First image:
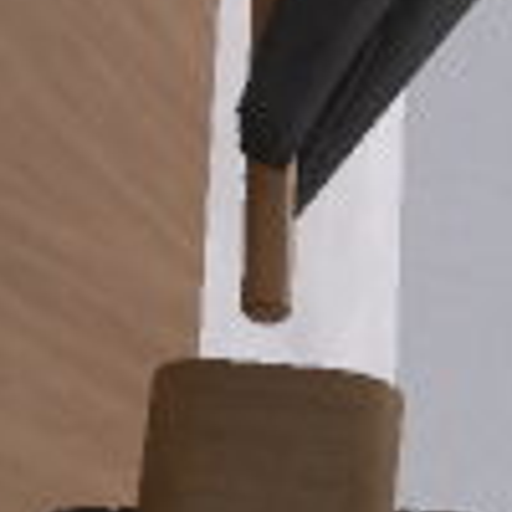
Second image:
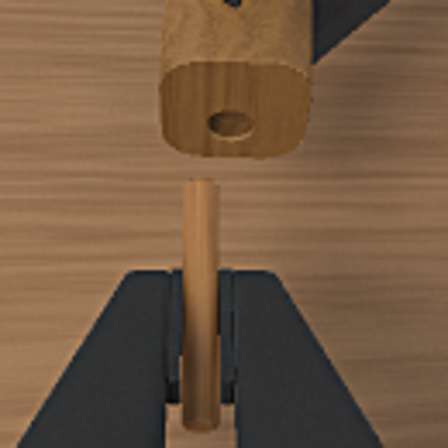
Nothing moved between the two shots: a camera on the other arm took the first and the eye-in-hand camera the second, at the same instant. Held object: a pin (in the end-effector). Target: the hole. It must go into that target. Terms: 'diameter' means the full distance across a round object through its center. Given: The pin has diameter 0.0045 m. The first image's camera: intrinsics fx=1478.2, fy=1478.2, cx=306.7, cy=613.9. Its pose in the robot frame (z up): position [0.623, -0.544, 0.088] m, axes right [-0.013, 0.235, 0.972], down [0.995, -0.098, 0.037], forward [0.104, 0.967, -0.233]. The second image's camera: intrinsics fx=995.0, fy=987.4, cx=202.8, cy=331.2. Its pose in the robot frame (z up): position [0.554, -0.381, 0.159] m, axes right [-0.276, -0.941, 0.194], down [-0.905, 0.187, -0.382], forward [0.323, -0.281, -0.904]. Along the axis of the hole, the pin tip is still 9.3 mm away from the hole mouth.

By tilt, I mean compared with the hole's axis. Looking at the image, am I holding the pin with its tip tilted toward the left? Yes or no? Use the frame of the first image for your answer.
No
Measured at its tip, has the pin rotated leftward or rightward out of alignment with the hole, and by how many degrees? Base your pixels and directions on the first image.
Rightward, 4°
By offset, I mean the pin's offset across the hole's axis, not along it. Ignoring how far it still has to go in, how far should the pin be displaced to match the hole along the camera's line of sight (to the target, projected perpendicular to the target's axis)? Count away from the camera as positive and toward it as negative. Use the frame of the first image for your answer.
-3.4 mm
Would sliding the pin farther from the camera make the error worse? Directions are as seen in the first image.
Yes
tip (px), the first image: (266, 317)
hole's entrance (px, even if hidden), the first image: (246, 404)
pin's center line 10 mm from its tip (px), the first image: (269, 209)
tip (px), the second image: (201, 184)
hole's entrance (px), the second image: (230, 126)
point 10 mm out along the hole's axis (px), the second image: (228, 191)
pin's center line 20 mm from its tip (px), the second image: (200, 332)
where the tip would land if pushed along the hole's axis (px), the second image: (203, 123)
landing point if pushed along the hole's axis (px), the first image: (254, 419)
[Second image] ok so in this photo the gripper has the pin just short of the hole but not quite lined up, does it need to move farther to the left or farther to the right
farther to the right
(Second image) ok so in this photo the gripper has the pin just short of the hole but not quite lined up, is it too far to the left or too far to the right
too far to the left
